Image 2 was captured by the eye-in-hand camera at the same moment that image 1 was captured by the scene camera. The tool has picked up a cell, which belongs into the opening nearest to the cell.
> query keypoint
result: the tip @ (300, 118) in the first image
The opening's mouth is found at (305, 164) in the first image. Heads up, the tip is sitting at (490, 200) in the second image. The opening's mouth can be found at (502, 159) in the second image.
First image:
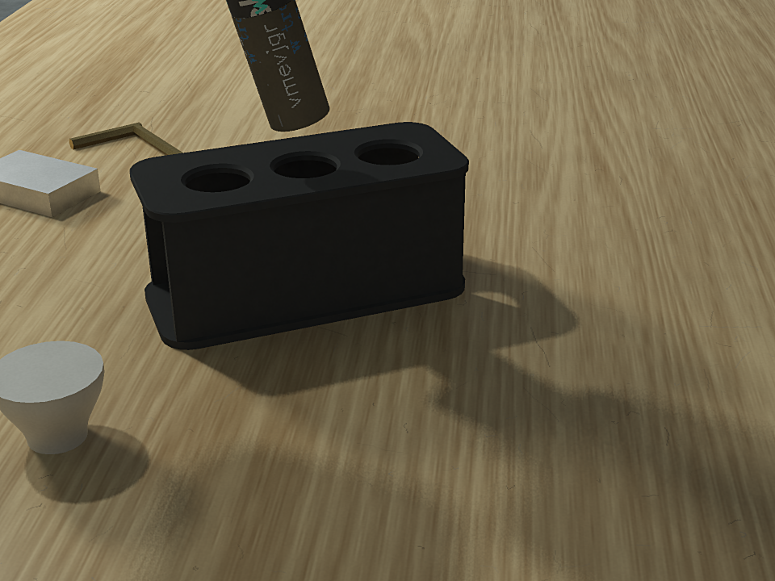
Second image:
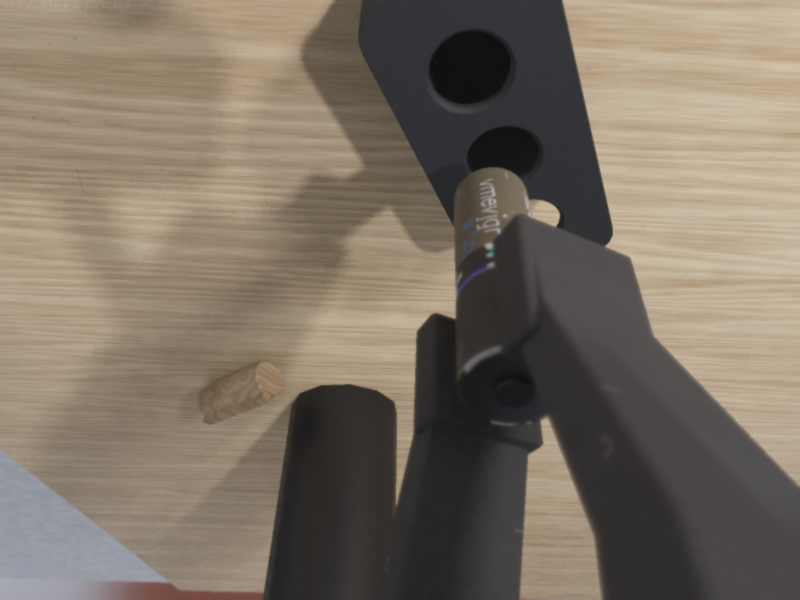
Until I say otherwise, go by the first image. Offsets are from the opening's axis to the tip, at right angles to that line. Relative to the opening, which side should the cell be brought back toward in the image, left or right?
Right
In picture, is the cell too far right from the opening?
No
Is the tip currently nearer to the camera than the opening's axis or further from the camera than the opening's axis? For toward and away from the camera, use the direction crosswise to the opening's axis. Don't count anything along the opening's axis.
Nearer
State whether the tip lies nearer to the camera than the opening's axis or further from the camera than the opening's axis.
Nearer
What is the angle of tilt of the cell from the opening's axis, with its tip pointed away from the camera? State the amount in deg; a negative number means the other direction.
1
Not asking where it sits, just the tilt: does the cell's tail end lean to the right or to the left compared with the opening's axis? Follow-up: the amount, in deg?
Left, 15°
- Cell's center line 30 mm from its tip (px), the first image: (267, 21)
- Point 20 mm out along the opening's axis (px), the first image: (302, 101)
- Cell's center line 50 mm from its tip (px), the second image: (506, 328)
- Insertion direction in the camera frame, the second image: [0.01, -0.79, 0.62]
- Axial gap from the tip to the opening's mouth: 16.6 mm
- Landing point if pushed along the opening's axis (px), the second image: (485, 159)
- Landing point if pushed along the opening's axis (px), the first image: (302, 170)
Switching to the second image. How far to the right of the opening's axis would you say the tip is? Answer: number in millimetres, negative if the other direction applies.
-4.6
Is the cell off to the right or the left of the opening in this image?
The left
